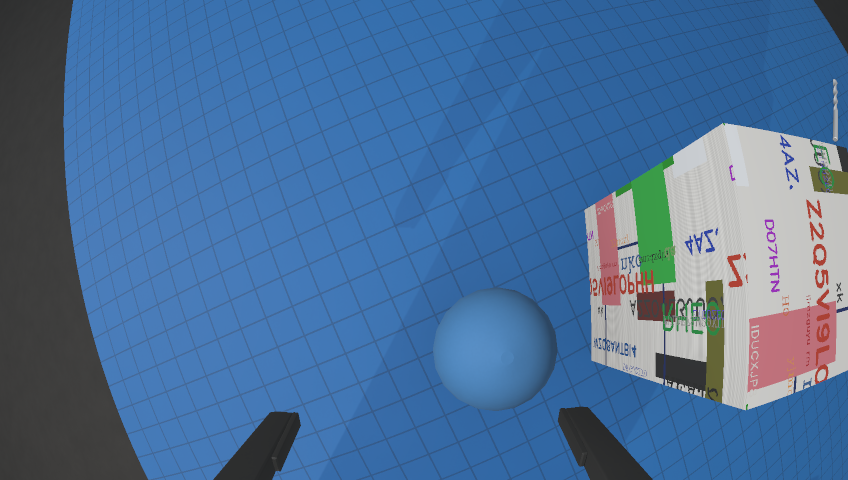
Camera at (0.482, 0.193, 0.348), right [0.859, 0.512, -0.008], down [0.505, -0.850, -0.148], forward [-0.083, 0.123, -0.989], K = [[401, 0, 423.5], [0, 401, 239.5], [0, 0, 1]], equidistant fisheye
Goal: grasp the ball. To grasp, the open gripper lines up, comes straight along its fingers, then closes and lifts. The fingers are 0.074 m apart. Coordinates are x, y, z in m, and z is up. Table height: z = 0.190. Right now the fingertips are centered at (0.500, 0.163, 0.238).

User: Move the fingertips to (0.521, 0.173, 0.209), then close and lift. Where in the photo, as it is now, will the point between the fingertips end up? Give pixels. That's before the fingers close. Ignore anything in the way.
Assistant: (494, 401)

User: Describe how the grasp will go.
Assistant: A finger catches its edge, and pushes it aside.

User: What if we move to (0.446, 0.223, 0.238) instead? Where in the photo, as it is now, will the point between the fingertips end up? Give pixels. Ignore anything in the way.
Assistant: (374, 146)

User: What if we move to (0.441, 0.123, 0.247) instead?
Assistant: (186, 423)

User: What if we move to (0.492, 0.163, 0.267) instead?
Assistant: (394, 443)

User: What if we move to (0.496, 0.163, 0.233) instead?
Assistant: (416, 410)
